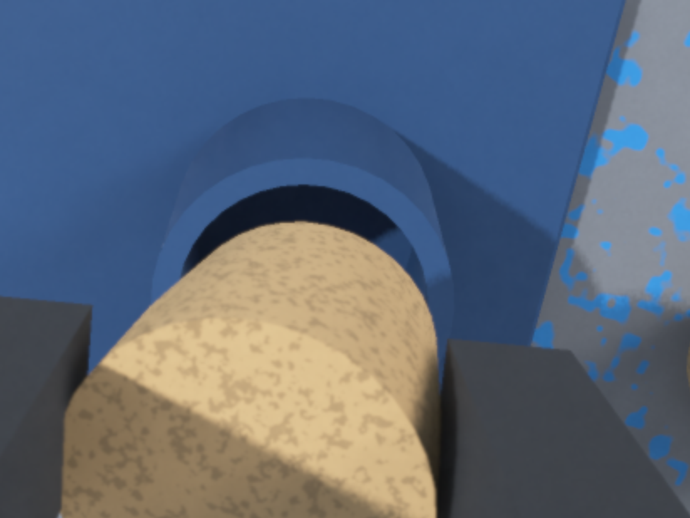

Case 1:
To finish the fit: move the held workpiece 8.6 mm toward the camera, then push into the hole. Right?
Not yet. That move goes the wrong way. Swing the held workpiece's tail end 9° right and 3° toward the camera, pivoting on its leading end. Shift the held workpiece 8.6 mm away from the camera. Then push it straight in.
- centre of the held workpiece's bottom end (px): (303, 347)
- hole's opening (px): (301, 306)
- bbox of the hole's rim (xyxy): [177, 184, 427, 420]
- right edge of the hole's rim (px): (427, 309)
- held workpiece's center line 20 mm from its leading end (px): (268, 430)
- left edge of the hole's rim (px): (176, 303)
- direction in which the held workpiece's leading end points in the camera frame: [0.24, -0.41, 0.88]
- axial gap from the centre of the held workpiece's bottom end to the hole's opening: 37.4 mm
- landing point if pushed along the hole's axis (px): (306, 243)
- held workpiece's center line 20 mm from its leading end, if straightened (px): (301, 423)
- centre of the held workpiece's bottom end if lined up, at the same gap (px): (298, 421)
